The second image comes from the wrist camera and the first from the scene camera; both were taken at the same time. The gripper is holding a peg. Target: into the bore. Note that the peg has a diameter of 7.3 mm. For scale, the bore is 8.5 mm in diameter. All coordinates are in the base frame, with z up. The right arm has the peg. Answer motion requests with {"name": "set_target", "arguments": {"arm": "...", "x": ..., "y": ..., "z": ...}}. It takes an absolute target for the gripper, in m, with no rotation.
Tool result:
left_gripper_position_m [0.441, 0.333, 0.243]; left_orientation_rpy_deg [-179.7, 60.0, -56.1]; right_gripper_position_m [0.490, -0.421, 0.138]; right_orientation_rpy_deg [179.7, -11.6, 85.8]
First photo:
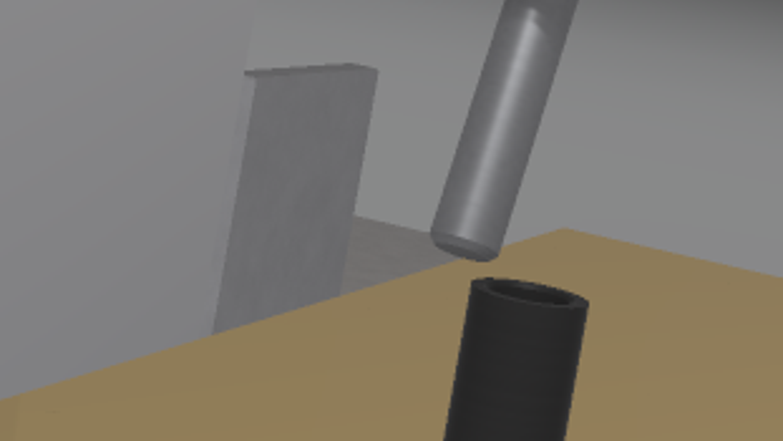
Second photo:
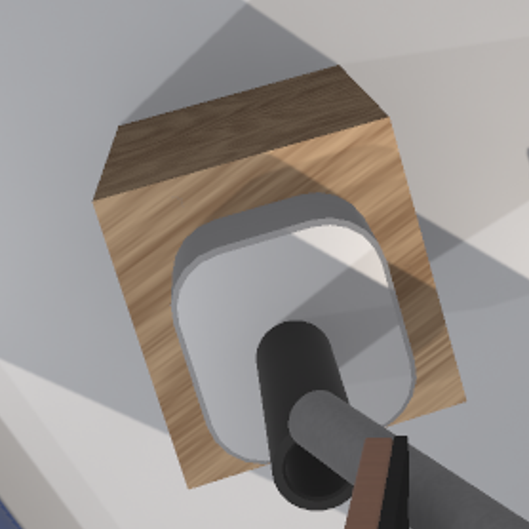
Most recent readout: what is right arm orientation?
[179.7, -11.6, 85.8]
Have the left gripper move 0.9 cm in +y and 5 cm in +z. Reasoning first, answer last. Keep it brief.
Now at [0.441, 0.333, 0.243]
Move by [0.000, 0.009, 0.050]
x: 0.441 + 0.000 = 0.441
y: 0.333 + 0.009 = 0.342
z: 0.243 + 0.050 = 0.293
=> {"name": "set_target", "arguments": {"arm": "left", "x": 0.441, "y": 0.342, "z": 0.293}}
